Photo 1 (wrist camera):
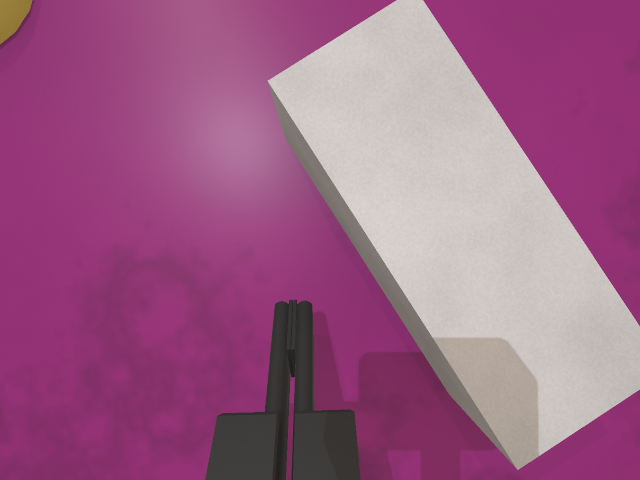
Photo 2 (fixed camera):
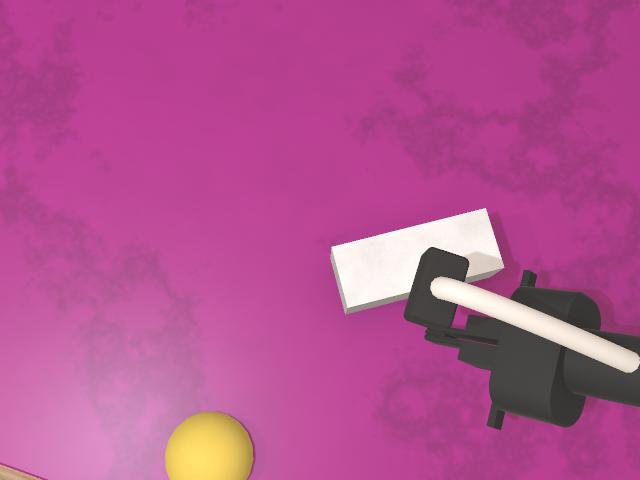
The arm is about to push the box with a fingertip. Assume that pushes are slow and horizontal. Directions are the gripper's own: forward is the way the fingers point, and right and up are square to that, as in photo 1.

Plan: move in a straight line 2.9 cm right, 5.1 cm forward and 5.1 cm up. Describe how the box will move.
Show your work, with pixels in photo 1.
The push goes from [294, 315] to [366, 122].
In photo 1, it goes mostly up.
The center of mass is at [435, 229]. Projected to the push's height, it's at [426, 231].
The push's line passes left of the center of mass.
Pushing up, left of the center of mass, turns it clockwise.
Answer: It slides, and turns clockwise by about 25° (seen from above).

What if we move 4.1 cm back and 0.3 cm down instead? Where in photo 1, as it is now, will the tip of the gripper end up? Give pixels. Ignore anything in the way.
[290, 440]

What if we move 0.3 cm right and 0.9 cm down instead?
[303, 328]

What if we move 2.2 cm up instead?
[290, 276]
